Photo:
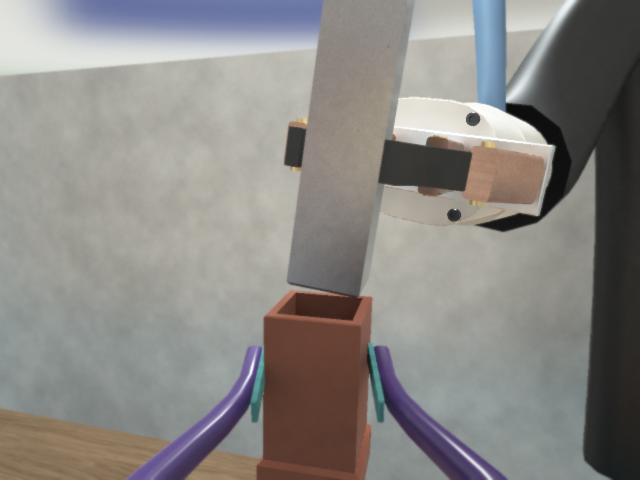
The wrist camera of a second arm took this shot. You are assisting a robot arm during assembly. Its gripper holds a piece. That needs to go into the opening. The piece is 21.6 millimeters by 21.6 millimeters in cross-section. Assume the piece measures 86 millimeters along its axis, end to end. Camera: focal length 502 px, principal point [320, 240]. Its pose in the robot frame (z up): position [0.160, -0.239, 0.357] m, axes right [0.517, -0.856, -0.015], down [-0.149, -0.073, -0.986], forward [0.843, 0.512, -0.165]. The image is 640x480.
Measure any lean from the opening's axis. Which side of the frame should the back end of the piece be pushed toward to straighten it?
Left

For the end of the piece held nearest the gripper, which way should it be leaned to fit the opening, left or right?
left
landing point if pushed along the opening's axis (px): [328, 306]
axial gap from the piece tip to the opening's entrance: 7.5 mm
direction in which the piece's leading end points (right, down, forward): [-0.14, 0.97, 0.20]

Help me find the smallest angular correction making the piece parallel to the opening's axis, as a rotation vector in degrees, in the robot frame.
[-6, -2, 0]

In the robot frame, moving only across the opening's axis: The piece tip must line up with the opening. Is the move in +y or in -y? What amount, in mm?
+y, 2.1 mm

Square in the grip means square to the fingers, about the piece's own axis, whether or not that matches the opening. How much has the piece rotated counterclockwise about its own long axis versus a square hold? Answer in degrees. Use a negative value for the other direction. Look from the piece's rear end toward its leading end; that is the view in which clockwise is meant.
+20

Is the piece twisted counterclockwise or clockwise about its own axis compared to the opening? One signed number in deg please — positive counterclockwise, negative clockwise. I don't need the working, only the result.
-1

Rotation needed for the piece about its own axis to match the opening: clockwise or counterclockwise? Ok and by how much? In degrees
counterclockwise, 1°
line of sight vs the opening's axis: 72°

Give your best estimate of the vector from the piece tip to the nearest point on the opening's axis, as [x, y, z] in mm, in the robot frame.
[-0.7, 2.1, 0.1]
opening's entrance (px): [321, 305]

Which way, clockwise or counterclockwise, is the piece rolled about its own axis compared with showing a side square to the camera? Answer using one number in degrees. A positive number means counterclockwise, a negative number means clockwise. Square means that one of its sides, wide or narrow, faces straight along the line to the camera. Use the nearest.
-9

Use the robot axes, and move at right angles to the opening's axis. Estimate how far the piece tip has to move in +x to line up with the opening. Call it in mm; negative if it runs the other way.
-0.7
